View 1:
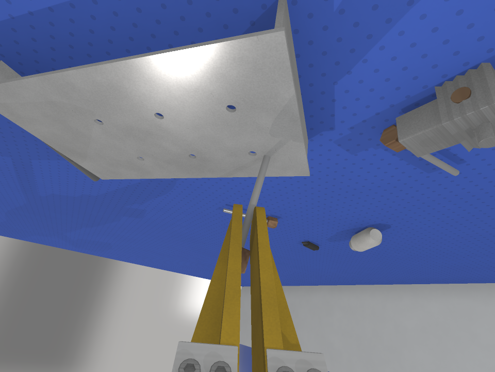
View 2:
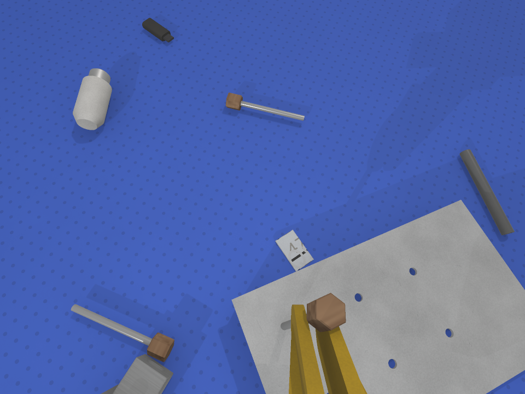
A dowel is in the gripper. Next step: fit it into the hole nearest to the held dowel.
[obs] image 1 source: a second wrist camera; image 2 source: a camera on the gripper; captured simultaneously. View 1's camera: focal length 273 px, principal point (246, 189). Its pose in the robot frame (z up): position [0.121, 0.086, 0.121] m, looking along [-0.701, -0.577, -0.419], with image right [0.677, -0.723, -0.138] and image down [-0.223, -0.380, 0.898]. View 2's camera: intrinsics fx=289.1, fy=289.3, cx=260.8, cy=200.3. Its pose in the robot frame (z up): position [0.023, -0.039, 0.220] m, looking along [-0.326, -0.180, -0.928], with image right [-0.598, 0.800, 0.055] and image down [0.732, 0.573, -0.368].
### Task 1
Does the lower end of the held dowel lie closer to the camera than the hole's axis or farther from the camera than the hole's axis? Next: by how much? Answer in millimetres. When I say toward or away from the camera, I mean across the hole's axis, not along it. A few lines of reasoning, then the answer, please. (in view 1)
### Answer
Tip at (267, 156), hole at (252, 153)
Gap along the axis ≈ 0.5 mm
Pushed straight in, it lands at (267, 156)
Its miss has a component of 0.5 px farther from the camera
Scale that way ≈ 0.85 px/mm
Offset = 0.5 / 0.85 = 0.6 mm
Answer: 0.6 mm farther

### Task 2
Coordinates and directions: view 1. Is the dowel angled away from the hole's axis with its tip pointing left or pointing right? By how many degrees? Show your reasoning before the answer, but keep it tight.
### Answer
Tip at (267, 156)
50 mm back along its center line: (244, 232)
If it were straight, that would be at (257, 233)
The difference has a component of 13.2 px left
At about 1.77 px/mm, that's 13.2 / 1.77 = 7.5 mm
Its back end leans asin(7.5 / 50) = 9° that way, so its tip points right
Answer: 9° right

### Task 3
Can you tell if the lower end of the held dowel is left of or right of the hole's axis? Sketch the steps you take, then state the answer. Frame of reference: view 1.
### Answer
Tip at (267, 156), hole at (252, 153)
Gap along the axis ≈ 0.5 mm
Pushed straight in, it lands at (267, 156)
Its miss has a component of 14.8 px right
Scale that way ≈ 1.58 px/mm
Offset = 14.8 / 1.58 = 9.4 mm
Answer: right

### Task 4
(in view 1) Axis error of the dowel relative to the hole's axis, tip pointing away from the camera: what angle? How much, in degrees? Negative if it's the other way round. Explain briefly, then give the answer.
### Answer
Tip at (267, 156)
50 mm back along its center line: (244, 232)
If it were straight, that would be at (257, 233)
The difference has a component of 2.4 px farther from the camera
At about 0.49 px/mm, that's 2.4 / 0.49 = 4.9 mm
Its back end leans asin(4.9 / 50) = 6° that way, so its tip points closer to the camera
Answer: -6
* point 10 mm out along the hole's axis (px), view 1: (250, 167)
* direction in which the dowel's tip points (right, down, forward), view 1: [0.29, -0.90, 0.32]
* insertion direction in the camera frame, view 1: [0.14, -0.90, 0.42]
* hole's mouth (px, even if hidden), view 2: (299, 325)
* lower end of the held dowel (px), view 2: (284, 326)
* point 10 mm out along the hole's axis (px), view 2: (302, 326)
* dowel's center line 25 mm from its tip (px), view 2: (296, 322)
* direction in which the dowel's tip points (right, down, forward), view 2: [-0.19, 0.46, 0.87]
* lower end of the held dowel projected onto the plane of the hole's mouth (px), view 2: (284, 326)
